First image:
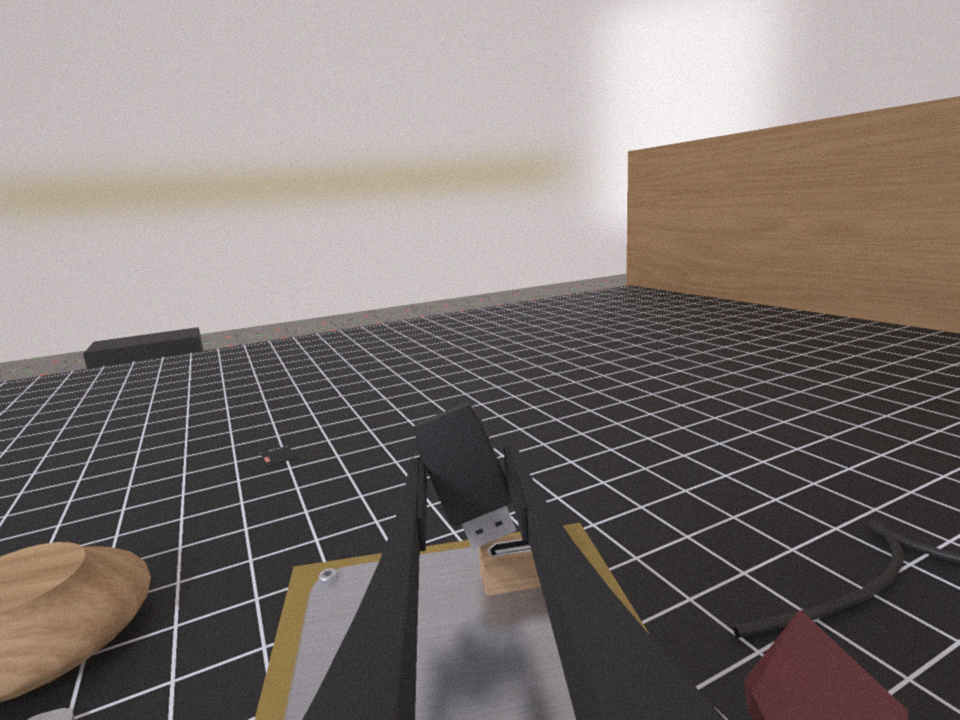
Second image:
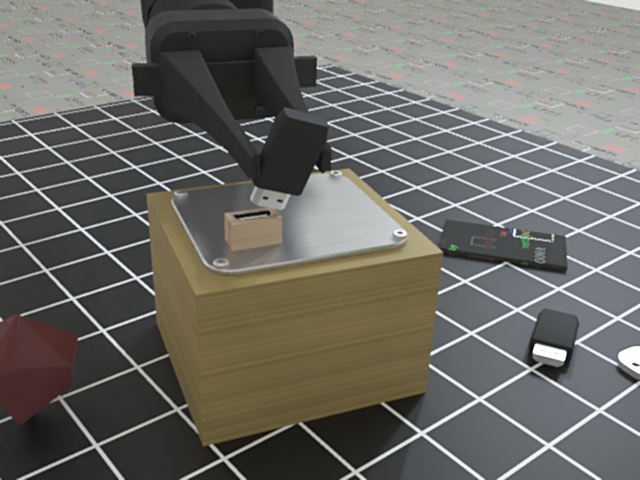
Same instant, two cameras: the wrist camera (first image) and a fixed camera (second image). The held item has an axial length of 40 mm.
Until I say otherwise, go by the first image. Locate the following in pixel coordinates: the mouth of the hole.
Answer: (514, 546)
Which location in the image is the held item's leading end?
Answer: (494, 537)
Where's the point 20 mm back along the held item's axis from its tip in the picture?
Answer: (468, 477)
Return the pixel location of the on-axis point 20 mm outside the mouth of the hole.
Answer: (510, 487)
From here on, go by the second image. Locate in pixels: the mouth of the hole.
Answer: (253, 215)
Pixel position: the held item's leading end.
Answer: (267, 204)
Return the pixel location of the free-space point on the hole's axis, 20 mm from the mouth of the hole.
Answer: (252, 167)
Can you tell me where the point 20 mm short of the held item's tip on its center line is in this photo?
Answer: (286, 163)
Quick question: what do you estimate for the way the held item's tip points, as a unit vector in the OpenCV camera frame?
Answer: [-0.39, 0.76, 0.52]
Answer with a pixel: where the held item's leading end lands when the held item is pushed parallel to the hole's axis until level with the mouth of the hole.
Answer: (267, 213)
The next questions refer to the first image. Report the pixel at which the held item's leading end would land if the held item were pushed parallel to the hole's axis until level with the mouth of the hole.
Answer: (494, 549)
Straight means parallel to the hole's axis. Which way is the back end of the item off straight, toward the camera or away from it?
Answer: Away from the camera, by 11°.
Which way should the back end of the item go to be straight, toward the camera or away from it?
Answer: Toward the camera, by 11°.
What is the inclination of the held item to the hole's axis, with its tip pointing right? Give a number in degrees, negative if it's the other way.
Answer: 19
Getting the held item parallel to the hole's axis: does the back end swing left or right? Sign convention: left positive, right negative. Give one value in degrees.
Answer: -19
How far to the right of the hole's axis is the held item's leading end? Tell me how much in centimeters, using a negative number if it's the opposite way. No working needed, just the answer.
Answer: -0.6
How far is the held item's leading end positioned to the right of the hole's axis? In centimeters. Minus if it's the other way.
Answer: -0.6
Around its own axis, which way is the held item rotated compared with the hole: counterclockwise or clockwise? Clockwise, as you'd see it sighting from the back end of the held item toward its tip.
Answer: Clockwise
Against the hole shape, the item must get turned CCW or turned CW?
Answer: CCW
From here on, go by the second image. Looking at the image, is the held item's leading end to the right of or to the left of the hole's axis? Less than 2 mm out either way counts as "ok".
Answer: Right
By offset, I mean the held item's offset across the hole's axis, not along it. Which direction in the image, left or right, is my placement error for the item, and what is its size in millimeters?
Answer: Right, 6 mm
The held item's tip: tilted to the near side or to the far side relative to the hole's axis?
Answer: Far side
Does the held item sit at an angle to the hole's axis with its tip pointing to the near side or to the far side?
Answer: Far side
